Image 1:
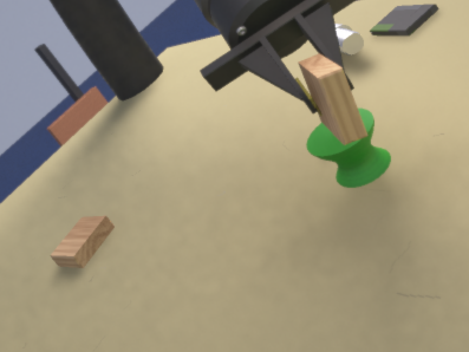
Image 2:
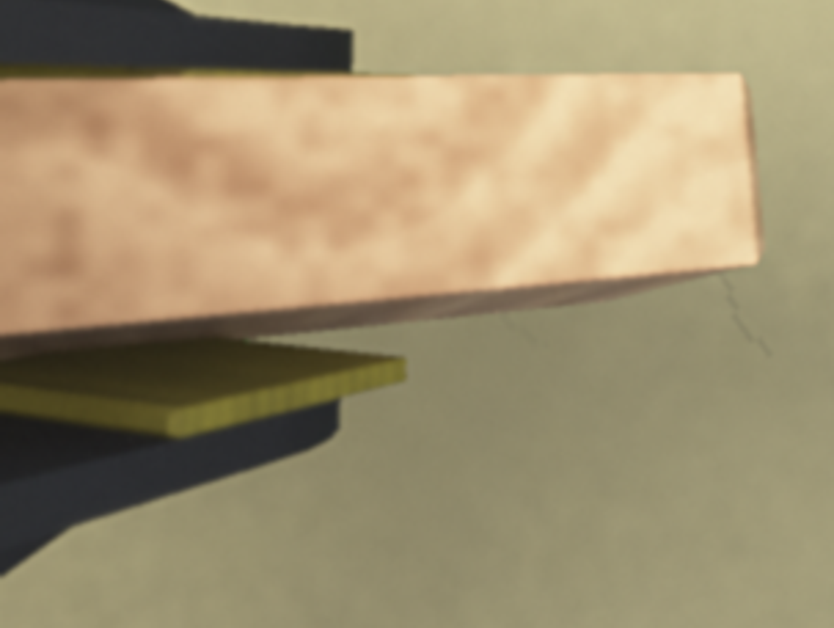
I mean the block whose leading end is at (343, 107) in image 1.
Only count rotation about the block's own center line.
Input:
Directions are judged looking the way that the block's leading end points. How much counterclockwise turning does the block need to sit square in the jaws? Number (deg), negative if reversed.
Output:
-12.2

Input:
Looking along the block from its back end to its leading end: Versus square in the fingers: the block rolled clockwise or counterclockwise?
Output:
Counterclockwise

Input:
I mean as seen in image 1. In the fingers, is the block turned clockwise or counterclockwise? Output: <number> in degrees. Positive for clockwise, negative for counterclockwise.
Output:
12.2
